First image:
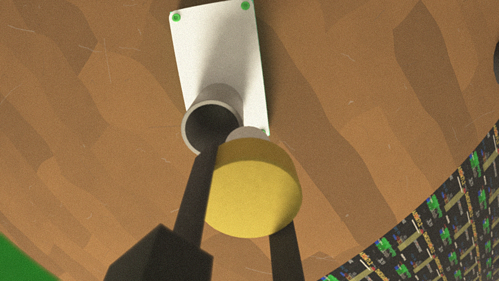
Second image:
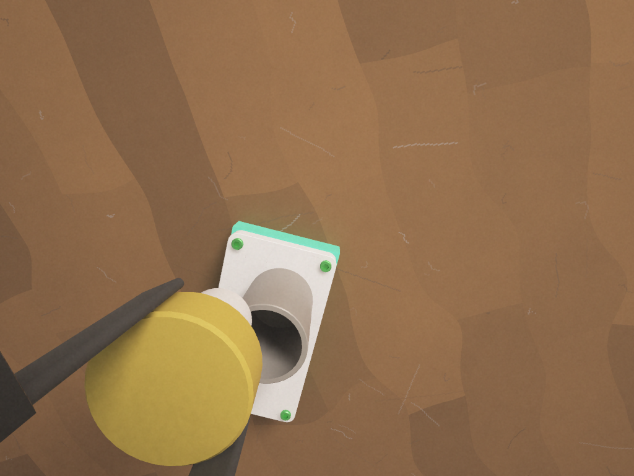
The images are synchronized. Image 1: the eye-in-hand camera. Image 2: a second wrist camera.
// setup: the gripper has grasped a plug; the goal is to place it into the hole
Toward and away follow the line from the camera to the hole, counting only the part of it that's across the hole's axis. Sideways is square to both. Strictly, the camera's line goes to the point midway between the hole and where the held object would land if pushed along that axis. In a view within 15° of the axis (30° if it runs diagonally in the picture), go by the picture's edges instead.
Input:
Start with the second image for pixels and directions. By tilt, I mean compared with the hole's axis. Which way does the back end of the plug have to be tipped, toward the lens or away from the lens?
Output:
Away from the lens
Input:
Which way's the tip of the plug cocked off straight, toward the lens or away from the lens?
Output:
Away
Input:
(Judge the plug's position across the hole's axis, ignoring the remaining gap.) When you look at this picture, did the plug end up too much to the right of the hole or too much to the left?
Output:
left
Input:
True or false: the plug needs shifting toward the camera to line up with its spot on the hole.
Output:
False
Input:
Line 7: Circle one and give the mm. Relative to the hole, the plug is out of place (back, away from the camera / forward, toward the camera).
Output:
Forward, toward the camera, 5 mm
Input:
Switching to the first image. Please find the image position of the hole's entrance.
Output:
[212, 130]
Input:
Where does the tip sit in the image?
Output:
[247, 147]
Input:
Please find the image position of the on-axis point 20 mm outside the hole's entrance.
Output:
[207, 145]
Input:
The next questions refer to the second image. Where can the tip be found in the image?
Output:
[219, 319]
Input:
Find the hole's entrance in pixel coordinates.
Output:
[264, 345]
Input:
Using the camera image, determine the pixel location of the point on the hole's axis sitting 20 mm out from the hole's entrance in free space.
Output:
[253, 375]
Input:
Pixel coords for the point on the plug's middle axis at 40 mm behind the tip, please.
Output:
[177, 380]
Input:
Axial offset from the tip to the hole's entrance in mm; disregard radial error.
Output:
6 mm
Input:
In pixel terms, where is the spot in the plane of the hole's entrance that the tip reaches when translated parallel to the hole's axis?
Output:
[224, 312]
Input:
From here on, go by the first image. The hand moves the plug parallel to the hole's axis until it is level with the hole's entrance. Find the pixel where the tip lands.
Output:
[247, 142]
